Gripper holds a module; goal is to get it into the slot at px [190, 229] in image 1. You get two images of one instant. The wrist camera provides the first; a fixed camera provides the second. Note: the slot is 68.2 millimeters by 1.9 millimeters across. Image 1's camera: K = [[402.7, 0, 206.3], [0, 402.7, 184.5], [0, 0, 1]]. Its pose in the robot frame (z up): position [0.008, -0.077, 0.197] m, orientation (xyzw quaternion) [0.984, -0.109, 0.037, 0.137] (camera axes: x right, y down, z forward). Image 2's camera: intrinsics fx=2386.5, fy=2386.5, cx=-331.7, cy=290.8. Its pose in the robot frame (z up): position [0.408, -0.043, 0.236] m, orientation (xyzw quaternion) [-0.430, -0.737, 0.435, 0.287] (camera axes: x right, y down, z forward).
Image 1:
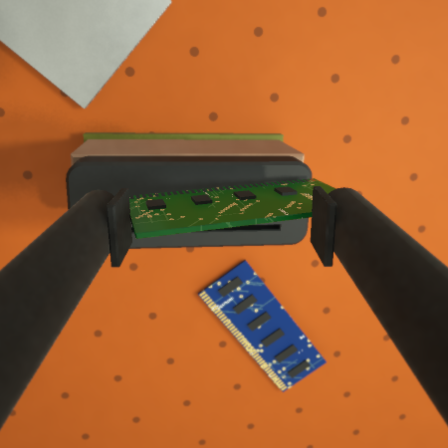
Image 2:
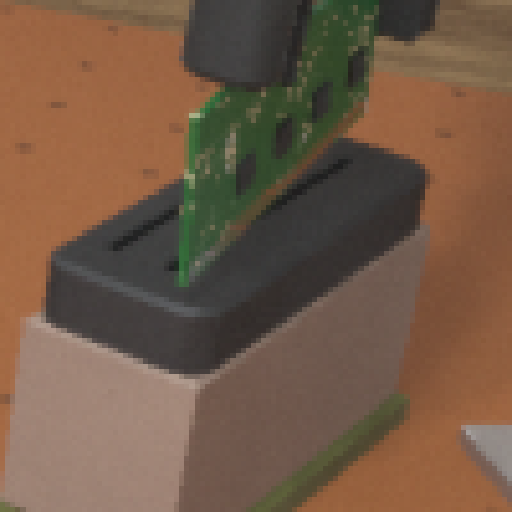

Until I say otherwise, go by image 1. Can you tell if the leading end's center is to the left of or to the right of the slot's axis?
Right
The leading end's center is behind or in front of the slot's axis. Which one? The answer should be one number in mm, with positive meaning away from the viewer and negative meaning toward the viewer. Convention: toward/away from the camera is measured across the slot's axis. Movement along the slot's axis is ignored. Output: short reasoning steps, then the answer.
Image 1: leading end at (225, 188), slot at (190, 229)
Image 2: leading end at (276, 193), slot at (208, 191)
Let g be the gap along the axis, d the offset away from image 1's camera, and s the offset to the right in image 1
s ≈ 16.1 mm
In image 1 it looks -11.4 mm out along the axis: 0.37 g + 0.92 d - 0.13 s = -11.4
In image 2 it looks 1.3 mm out along the axis: 0.92 g + 0.05 d - 0.39 s = 1.3
Solving: g = 9.0 mm, d = -13.7 mm
Final answer: -13.7
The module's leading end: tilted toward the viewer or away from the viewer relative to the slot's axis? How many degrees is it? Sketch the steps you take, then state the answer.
Leading end at (225, 188)
30 mm back along its center line: (259, 217)
If it were straight, that would be at (241, 218)
The difference has a component of 5.3 px away from the viewer
At about 3.41 px/mm, that's 5.3 / 3.41 = 1.6 mm
Its rear end leans asin(1.6 / 30) = 3° that way, so its leading end points toward the viewer
Final answer: Toward, 3°
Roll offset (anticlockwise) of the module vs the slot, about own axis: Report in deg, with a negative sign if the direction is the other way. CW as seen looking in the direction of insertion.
2
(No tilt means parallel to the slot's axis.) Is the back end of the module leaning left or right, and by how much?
Right, 9°
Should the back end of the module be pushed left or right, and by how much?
Left, 9°
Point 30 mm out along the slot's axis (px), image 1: (197, 265)
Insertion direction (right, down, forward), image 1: [-0.10, -0.26, 0.96]
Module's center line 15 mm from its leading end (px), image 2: (283, 120)
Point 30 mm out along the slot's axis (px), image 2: (233, 38)
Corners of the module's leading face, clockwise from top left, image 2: (181, 281), (354, 112), (363, 114), (189, 284)
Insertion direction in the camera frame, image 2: [-0.05, 0.89, 0.46]
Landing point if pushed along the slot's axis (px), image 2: (267, 240)
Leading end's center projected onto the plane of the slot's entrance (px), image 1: (221, 182)
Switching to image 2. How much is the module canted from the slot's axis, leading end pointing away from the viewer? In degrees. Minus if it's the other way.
9
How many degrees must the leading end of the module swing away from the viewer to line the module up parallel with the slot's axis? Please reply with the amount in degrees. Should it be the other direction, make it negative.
-9
